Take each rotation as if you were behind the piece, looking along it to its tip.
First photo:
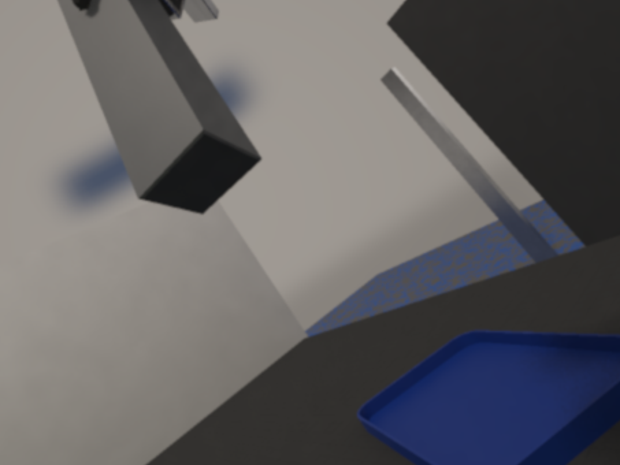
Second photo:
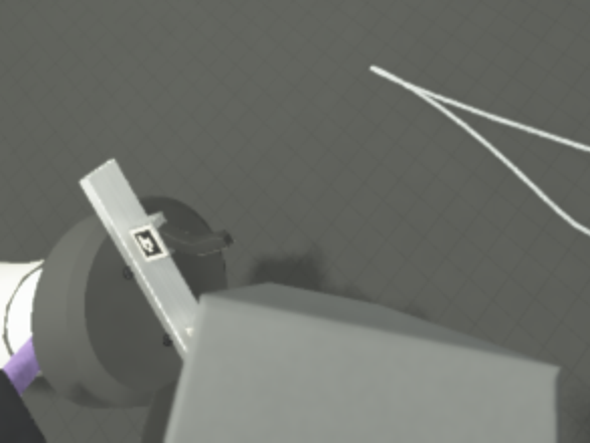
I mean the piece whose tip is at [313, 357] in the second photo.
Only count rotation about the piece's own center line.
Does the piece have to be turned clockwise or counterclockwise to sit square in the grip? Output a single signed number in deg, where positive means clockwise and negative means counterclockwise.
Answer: -10

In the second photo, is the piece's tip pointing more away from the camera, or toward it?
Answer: away
